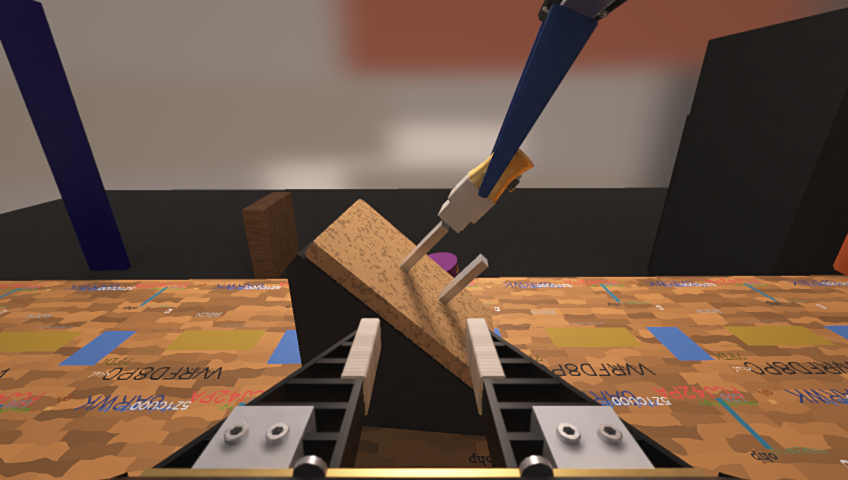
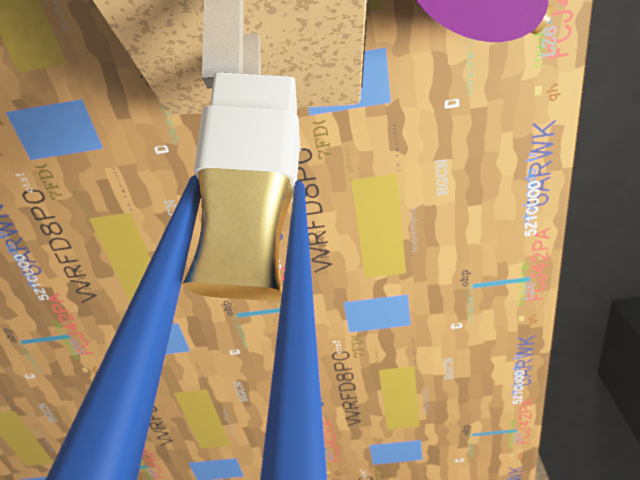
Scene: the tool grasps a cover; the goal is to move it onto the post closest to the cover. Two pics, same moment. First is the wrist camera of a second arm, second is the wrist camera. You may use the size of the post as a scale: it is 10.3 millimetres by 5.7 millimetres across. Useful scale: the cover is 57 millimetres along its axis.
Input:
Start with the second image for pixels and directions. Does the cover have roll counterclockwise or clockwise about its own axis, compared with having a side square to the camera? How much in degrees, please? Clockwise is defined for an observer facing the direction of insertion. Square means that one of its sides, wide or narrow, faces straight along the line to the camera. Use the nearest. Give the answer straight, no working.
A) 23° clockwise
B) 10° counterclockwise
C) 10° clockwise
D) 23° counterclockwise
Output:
B
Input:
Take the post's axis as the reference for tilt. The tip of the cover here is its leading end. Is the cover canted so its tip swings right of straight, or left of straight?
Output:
Right
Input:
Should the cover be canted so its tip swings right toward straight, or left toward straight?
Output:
Left
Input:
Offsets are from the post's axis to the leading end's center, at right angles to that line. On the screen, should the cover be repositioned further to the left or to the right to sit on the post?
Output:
It should be repositioned further to the left.
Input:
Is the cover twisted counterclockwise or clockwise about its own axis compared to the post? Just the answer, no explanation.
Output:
Clockwise
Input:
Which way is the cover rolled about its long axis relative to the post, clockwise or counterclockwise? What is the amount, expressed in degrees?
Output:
3° clockwise
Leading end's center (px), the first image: (450,218)
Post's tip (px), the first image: (445,225)
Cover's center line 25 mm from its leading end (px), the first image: (478,190)
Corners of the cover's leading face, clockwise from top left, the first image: (443,204), (461,221), (458,234), (437,215)
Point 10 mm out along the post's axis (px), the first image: (456,213)
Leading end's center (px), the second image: (257,91)
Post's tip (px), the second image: (222,82)
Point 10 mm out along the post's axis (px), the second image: (222,114)
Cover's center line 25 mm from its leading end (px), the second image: (248,173)
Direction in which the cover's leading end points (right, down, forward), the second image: [0.06, -0.96, 0.26]
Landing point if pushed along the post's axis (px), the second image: (257,82)
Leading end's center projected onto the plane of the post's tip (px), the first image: (447,221)
